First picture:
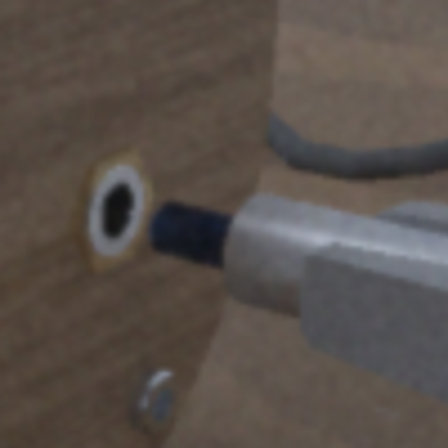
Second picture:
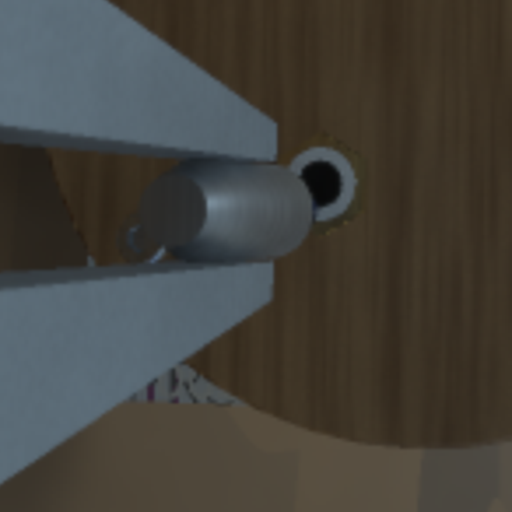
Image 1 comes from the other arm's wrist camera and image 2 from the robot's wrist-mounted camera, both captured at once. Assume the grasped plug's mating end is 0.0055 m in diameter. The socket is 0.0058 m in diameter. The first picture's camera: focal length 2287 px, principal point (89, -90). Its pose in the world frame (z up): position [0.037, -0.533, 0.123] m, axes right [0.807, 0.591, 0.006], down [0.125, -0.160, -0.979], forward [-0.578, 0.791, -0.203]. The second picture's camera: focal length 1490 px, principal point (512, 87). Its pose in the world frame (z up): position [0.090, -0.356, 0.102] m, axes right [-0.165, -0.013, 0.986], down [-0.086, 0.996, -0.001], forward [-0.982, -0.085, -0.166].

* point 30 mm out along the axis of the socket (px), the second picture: (234, 177)

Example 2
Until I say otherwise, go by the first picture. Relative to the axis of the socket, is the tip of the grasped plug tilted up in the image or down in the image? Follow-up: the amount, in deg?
0.0°
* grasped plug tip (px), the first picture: (158, 225)
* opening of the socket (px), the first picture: (116, 210)
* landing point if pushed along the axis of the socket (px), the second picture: (304, 211)
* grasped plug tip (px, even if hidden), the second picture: (297, 211)
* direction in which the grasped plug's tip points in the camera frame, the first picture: [-0.81, -0.13, 0.58]
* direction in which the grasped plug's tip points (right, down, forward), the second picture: [0.17, 0.09, 0.98]

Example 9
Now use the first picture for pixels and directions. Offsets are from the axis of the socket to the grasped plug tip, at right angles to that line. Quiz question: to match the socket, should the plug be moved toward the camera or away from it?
Toward it

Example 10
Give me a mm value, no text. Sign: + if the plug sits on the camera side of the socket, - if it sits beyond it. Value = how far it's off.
-4
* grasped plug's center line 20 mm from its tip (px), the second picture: (240, 210)
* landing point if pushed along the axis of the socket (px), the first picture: (136, 219)
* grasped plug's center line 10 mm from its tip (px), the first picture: (244, 246)
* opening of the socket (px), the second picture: (319, 184)
